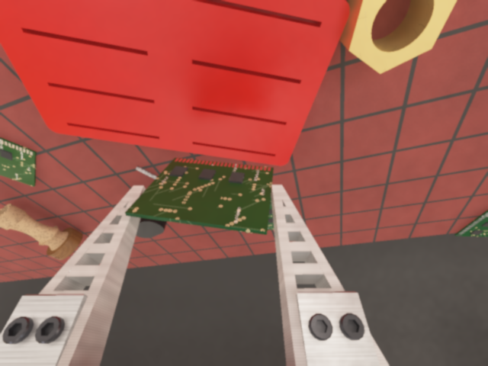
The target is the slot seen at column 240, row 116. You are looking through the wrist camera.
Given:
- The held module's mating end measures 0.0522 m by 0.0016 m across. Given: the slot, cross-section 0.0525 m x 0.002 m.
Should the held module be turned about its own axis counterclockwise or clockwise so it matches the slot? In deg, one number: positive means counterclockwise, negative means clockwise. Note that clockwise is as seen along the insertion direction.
-9.3

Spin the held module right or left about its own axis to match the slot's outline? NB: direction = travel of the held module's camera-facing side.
right

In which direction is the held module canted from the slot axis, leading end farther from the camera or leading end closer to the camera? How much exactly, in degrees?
11.9° farther

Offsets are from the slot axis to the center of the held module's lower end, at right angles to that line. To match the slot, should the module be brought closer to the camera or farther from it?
Closer

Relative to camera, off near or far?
Far

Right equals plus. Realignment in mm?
6.1 mm

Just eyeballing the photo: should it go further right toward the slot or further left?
It should go further right.

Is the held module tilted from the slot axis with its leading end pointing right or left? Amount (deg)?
9.1° right

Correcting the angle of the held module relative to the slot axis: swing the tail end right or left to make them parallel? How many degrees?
9.1° right

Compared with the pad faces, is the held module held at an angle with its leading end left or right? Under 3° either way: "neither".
right

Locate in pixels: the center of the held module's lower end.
[223, 163]

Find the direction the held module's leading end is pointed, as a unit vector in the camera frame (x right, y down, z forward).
[0.16, -0.55, 0.82]

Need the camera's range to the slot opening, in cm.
12.7 cm

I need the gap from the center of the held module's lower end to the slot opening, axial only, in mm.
24.7

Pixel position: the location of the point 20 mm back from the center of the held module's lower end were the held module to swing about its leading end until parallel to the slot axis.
[218, 193]

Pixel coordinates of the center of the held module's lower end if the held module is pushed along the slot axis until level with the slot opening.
[227, 135]
